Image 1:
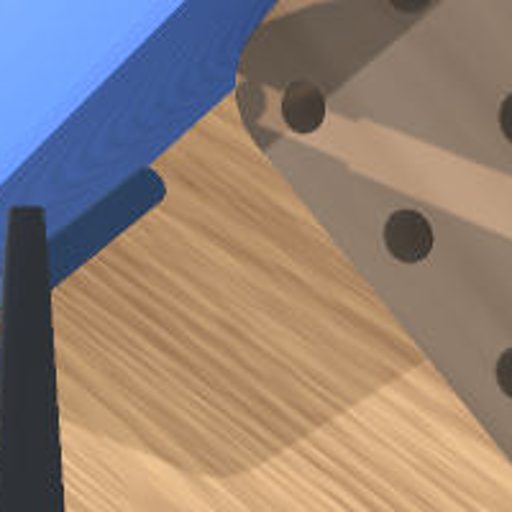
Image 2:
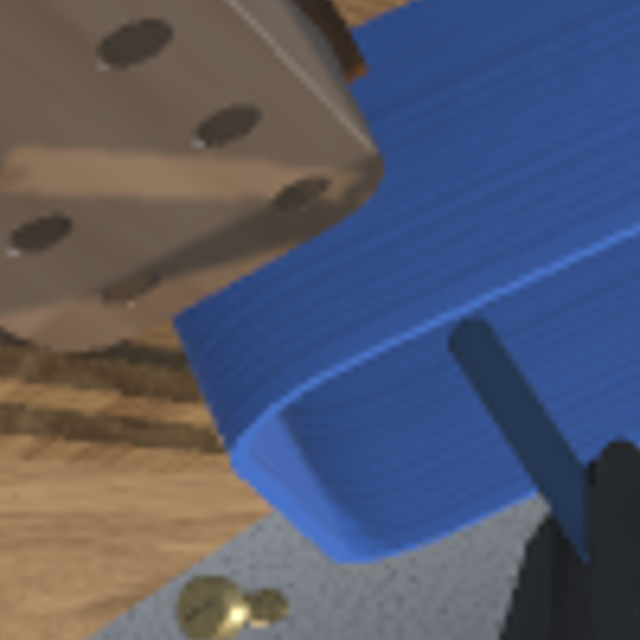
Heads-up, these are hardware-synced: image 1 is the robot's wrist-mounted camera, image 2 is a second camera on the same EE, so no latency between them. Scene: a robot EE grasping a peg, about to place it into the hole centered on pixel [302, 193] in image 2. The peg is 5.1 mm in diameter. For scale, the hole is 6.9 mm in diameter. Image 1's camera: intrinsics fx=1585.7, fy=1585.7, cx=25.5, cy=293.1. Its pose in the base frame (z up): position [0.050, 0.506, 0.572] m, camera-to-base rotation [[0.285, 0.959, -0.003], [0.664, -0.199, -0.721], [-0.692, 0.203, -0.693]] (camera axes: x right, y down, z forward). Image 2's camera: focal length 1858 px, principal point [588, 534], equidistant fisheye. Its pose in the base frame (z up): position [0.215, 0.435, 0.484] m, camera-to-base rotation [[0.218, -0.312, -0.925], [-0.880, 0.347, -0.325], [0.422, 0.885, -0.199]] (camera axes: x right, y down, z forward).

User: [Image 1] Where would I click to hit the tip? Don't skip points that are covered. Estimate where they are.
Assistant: [151, 183]
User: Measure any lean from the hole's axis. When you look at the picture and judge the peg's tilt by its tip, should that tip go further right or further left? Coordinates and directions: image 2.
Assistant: The tip should go further right.
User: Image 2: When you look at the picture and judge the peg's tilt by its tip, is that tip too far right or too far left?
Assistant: The tip is too far left.
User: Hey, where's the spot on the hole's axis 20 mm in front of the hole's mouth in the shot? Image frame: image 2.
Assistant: [372, 350]
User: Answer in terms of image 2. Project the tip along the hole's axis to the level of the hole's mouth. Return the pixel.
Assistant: [381, 150]
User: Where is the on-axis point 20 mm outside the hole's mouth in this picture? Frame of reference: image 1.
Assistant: [208, 127]
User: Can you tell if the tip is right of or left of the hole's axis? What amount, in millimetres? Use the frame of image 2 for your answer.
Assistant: Right, 9.7 mm
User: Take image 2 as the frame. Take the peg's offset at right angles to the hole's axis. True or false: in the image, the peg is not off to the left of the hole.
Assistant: True
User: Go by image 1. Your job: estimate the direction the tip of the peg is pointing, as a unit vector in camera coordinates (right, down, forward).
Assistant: [0.59, -0.47, 0.65]
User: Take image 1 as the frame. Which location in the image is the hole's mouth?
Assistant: [302, 107]
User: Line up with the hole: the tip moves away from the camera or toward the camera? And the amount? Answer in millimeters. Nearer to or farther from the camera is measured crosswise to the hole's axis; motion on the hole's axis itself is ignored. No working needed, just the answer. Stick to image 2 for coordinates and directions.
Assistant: Away, 1.5 mm
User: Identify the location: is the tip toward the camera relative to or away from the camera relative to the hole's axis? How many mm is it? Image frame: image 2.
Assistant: Toward, 1.5 mm
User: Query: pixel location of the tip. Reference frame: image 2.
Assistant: [466, 331]
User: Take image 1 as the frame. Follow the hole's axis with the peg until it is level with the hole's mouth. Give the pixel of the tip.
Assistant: [259, 156]
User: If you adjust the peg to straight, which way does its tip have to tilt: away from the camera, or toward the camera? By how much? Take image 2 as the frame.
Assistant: Toward the camera, 16 degrees
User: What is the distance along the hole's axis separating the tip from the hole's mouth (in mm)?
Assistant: 22.9 mm
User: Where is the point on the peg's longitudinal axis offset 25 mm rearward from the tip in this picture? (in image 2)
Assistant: [581, 509]
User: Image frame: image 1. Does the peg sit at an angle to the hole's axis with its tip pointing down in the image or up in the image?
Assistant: Up
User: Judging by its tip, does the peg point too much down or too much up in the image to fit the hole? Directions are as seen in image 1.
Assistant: up
